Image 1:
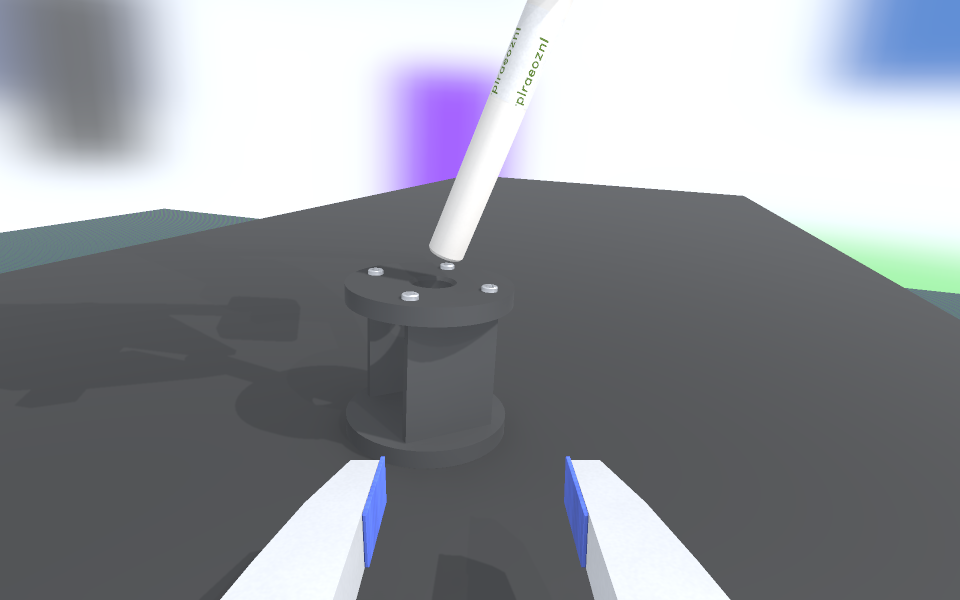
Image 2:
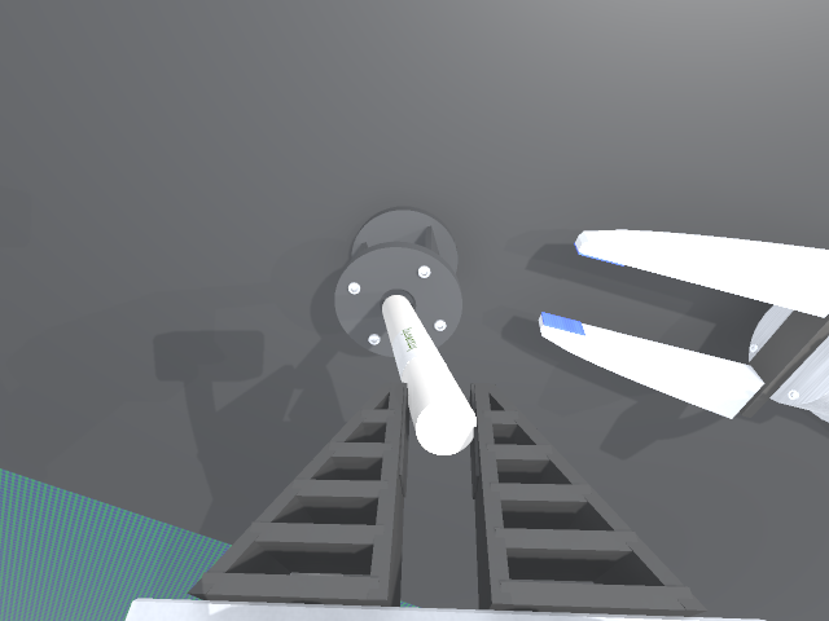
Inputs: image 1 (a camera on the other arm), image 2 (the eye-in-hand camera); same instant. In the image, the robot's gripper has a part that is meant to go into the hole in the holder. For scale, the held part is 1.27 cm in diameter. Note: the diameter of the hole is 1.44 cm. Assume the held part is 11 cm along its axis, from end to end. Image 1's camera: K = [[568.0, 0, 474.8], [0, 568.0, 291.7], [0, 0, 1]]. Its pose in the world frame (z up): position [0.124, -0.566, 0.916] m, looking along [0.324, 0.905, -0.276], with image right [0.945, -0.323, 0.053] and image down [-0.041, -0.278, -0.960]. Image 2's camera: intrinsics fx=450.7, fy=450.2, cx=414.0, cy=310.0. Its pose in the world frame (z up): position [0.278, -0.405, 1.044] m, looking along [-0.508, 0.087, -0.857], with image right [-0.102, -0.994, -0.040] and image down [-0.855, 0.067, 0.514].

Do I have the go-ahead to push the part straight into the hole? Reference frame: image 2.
No. Swing the part's rear end 7 deg left and 19 deg away from the camera, pivoting on its tip. Move the part 3.9 mm away from the camera. Then slide it straight in.
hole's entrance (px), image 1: (432, 281)
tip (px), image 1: (445, 254)
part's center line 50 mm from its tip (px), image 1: (502, 116)
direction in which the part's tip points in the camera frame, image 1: [-0.38, 0.86, 0.35]
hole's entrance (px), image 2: (397, 304)
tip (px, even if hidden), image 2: (396, 308)
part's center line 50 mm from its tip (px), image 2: (410, 341)
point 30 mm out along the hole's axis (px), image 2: (392, 342)
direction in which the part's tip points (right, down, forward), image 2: [-0.13, -0.23, 0.97]
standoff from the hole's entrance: 10.0 mm
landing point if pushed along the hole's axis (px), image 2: (397, 297)
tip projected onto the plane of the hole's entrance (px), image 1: (444, 281)
